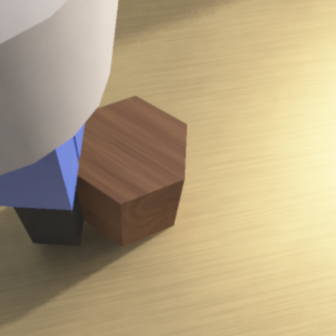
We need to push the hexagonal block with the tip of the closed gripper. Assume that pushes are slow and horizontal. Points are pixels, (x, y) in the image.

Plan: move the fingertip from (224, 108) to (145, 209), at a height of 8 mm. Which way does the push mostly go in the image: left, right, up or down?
down

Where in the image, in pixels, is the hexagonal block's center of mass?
(128, 173)

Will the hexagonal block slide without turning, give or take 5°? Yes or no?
No
